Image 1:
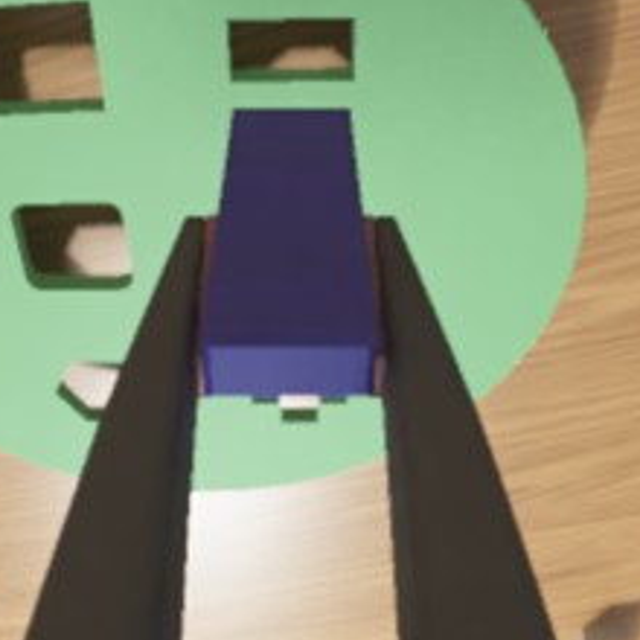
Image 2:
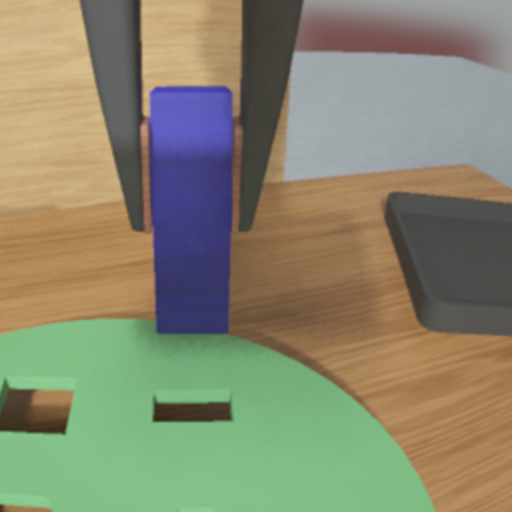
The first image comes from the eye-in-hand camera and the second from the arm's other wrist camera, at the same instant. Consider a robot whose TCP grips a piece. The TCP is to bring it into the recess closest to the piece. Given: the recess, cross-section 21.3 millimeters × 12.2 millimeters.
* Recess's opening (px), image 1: (291, 50)
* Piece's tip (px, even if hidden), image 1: (291, 129)
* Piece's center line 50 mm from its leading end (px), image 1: (289, 332)
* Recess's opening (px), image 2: (192, 405)
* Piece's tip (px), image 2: (192, 328)
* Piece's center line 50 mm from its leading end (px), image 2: (191, 117)
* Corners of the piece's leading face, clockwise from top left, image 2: (161, 322), (222, 322), (224, 334), (160, 334)
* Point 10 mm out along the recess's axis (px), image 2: (192, 378)
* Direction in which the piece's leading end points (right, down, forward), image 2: [0.01, 0.93, 0.36]
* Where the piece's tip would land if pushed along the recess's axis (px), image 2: (192, 403)
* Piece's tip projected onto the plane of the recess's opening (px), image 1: (291, 46)

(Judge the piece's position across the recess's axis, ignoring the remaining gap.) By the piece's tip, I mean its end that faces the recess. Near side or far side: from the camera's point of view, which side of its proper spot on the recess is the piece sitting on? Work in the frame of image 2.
Far side

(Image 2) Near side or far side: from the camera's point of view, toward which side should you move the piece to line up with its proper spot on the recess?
Near side

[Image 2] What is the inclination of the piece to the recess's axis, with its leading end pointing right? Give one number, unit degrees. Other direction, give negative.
0

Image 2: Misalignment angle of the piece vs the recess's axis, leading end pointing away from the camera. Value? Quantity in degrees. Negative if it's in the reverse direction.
-9

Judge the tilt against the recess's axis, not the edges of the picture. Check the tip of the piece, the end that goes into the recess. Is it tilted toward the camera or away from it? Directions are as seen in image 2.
Toward the camera
